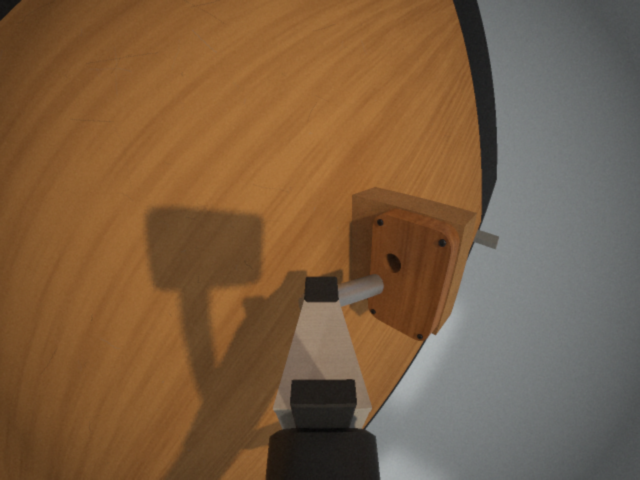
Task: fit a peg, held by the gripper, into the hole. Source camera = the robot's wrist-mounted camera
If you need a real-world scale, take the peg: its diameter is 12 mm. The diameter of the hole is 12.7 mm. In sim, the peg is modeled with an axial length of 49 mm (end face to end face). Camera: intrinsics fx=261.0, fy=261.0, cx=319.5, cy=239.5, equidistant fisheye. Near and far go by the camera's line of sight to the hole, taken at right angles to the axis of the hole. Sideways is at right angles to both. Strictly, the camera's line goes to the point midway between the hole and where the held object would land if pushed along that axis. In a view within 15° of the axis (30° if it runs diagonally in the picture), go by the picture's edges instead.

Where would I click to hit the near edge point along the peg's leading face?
[382, 280]
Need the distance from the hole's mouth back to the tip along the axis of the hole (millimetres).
12.8
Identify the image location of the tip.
[378, 283]
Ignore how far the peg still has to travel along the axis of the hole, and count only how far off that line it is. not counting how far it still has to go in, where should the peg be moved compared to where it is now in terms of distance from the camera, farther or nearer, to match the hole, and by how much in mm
nearer, 6.2 mm
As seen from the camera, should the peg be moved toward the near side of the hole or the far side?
near
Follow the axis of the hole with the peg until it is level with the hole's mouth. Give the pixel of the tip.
[390, 273]
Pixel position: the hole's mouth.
[392, 263]
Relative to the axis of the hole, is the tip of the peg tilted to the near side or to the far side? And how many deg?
2° to the near side
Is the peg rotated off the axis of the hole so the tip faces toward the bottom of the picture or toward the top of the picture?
down
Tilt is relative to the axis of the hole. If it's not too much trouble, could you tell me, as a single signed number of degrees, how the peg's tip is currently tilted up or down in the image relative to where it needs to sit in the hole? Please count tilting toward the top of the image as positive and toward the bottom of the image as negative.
-15°
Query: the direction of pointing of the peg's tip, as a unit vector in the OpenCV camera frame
[0.86, -0.14, 0.48]
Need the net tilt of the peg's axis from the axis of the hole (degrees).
15
